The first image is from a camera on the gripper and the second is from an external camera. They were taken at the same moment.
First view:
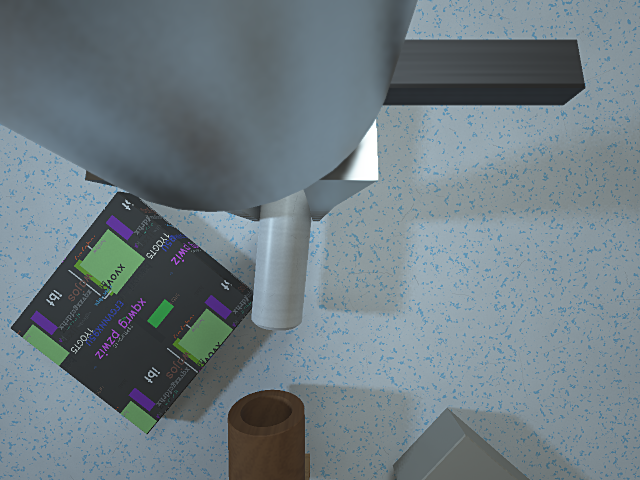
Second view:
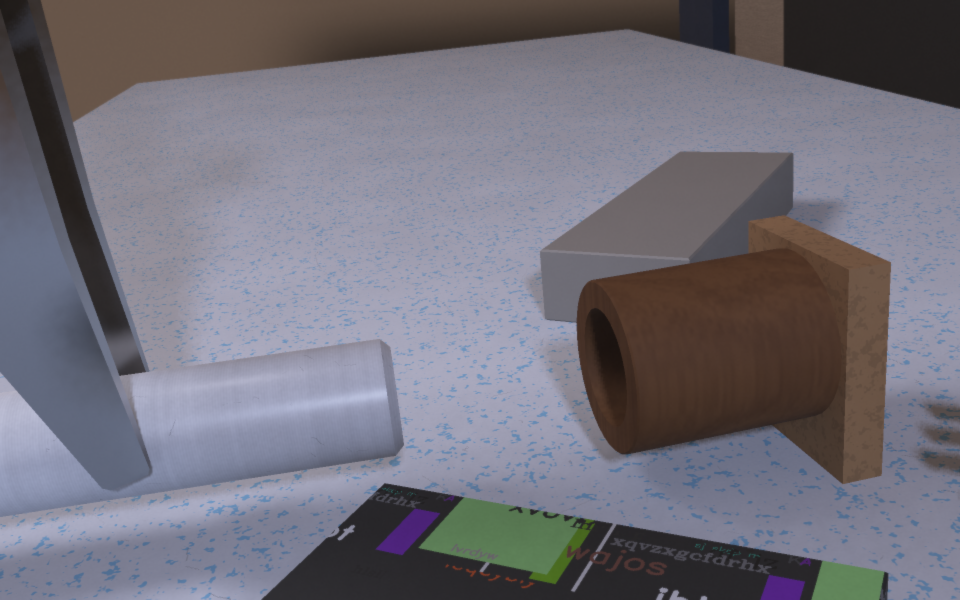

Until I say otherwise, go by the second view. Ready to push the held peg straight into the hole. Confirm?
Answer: Not yet. Swing the held peg's rear end 2° toward the bottom of the picture and 5° nearer to the camera, pivoting on its tip. Move the held peg 2 mm toward the bottom of the picture and 5 mm nearer to the camera. Then slide it straight in.

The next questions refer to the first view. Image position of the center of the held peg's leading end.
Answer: [276, 323]

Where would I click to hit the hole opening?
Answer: [267, 409]

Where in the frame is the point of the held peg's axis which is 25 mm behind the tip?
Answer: [281, 273]

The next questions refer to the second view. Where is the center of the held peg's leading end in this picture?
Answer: [397, 395]

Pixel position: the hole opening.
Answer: [604, 367]

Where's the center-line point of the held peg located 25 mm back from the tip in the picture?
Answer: [279, 413]

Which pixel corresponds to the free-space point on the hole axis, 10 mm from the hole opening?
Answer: [560, 375]

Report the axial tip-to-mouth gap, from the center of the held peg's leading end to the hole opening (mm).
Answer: 45

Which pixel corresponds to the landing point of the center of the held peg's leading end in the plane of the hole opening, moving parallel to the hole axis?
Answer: [596, 358]

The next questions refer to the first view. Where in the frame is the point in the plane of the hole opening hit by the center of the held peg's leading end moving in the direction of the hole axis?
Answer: [277, 409]
